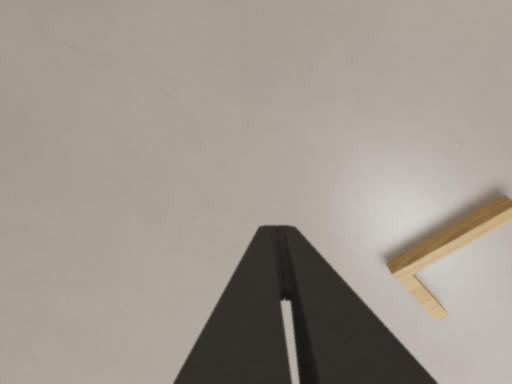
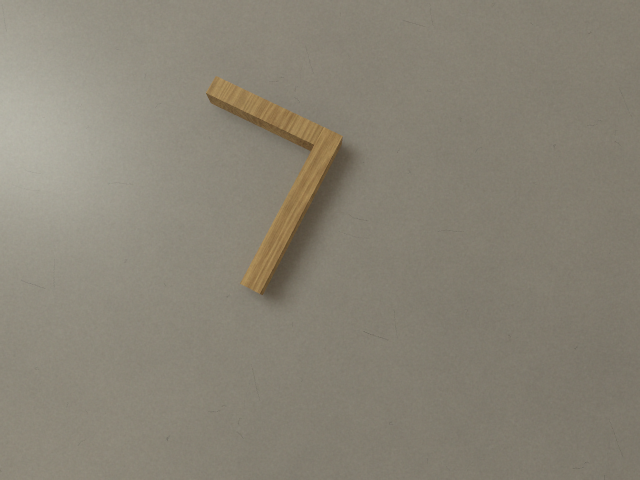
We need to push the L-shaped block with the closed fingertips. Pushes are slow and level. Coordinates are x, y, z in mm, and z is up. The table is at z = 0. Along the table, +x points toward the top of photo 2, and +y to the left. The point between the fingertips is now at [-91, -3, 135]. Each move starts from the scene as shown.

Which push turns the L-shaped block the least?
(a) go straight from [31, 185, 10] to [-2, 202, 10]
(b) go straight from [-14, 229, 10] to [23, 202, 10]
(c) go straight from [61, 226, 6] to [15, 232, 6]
(a)

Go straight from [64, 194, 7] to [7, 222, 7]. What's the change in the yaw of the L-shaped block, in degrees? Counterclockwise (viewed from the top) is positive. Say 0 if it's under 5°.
13

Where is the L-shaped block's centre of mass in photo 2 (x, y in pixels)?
[281, 169]

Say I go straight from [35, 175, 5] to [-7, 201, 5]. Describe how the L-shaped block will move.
It slides along with almost no turn.

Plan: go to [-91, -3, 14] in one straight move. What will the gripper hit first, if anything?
Nothing

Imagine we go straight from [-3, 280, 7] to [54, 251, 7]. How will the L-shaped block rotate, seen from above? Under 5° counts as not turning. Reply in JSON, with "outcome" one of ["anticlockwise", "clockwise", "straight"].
{"outcome": "clockwise"}

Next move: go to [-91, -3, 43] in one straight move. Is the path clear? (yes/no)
yes

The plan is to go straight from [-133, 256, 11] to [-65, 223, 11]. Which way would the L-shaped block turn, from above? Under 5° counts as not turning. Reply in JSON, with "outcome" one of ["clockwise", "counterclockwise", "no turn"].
{"outcome": "no turn"}

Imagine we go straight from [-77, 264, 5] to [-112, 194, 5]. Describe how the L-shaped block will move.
It slides, and turns counterclockwise by about 25° (seen from above).

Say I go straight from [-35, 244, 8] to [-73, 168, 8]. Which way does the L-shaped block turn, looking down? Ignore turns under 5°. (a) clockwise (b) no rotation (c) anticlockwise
c

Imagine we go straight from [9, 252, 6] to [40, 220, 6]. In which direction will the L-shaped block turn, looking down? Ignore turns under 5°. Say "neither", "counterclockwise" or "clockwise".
clockwise

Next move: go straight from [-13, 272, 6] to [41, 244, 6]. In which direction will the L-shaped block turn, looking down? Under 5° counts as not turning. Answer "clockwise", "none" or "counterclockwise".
clockwise

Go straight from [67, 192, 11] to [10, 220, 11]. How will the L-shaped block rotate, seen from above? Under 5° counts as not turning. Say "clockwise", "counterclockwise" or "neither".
counterclockwise
